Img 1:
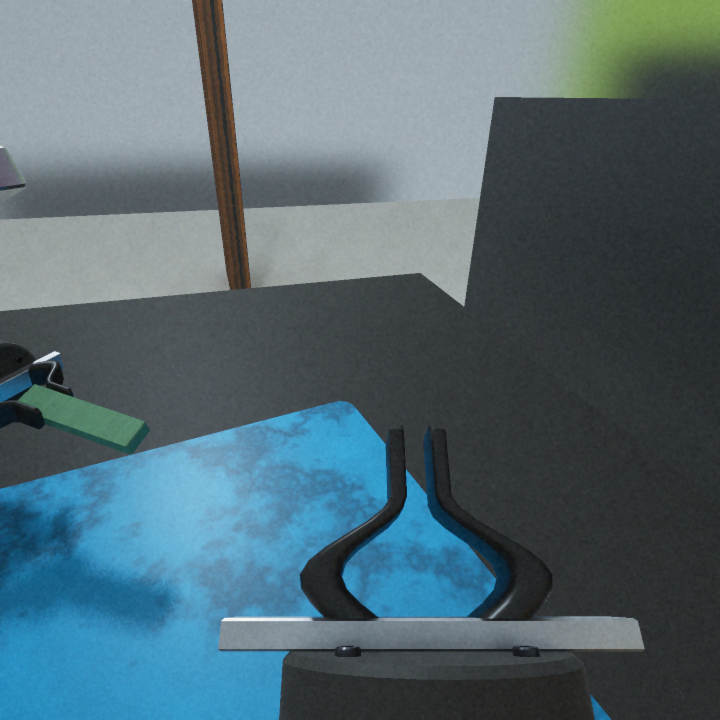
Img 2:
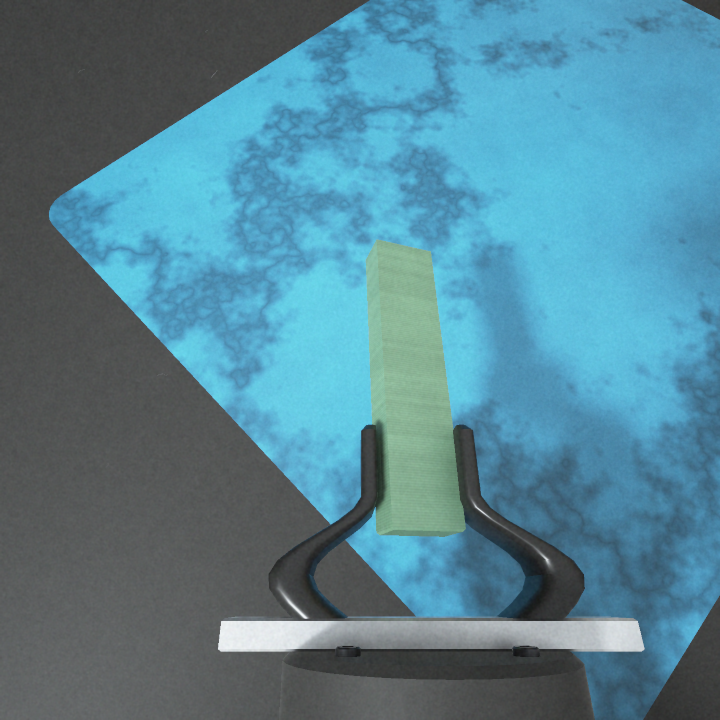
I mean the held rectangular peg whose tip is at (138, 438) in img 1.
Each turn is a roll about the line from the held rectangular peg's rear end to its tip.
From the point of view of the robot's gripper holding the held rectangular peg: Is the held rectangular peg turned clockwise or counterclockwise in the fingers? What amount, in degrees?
clockwise, 19°
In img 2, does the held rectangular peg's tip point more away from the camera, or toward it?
away
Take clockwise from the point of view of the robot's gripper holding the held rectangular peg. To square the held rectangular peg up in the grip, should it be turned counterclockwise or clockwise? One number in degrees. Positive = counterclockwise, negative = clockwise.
19
